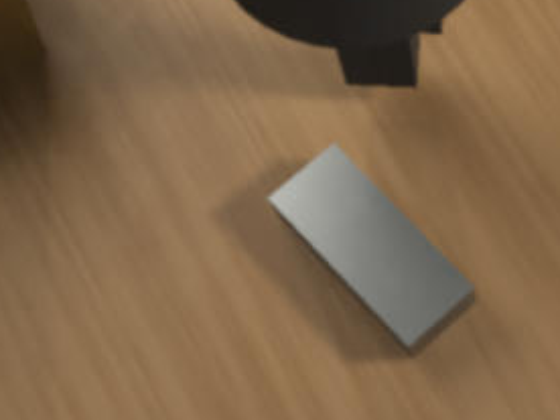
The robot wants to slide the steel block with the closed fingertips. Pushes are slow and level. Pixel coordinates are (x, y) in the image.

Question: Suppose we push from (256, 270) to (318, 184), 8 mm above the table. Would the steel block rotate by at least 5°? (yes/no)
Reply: yes
